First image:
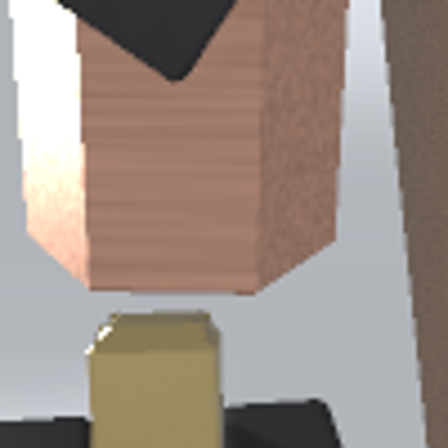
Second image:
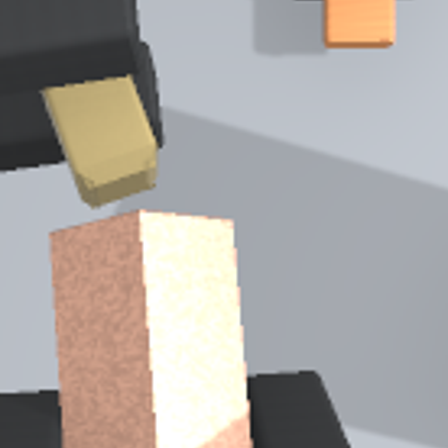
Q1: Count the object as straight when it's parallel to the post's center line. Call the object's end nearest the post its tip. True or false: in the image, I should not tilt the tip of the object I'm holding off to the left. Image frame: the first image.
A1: True

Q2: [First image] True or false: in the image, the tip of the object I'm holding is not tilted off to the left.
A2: False

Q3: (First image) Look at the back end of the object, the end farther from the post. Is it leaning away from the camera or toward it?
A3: Toward it

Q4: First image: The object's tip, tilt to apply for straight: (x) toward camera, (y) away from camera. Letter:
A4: x

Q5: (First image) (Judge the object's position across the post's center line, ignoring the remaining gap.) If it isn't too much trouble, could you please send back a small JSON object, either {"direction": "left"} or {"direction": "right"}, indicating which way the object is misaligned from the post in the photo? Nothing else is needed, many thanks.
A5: {"direction": "right"}

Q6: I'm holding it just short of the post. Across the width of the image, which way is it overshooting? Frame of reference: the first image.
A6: To the right.
